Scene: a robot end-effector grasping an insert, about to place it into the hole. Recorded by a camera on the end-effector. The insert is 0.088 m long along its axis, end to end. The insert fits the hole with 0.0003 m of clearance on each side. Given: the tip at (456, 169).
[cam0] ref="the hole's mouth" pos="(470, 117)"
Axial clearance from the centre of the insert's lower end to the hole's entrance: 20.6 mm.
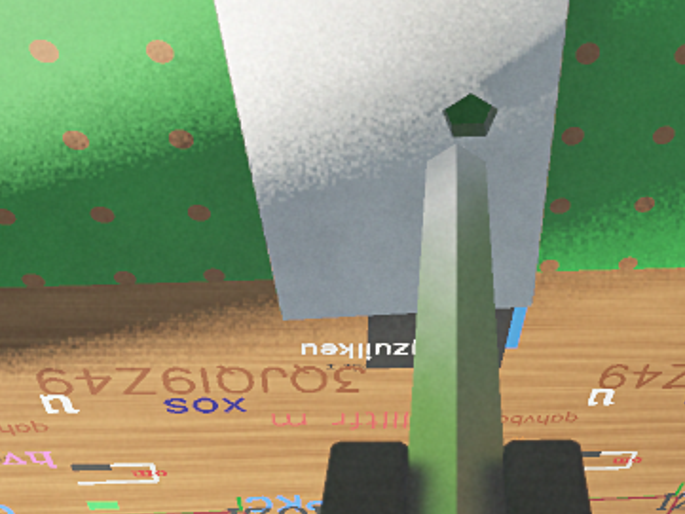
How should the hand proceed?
Tilt the insert's back end 3° right and 8° away from the camera, pivoting on its tip. Shift the insert 4.6 mm right and 2.0 mm away from the camera. Then guide it straight in.
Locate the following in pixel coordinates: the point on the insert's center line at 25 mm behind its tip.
(456, 242)
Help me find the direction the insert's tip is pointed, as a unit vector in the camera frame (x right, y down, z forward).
[-0.02, -0.54, 0.84]
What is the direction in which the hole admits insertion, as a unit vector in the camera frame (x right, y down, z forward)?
[-0.09, -0.64, 0.76]
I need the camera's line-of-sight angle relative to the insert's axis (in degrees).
32°
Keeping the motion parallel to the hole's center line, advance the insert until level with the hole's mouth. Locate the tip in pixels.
(449, 113)
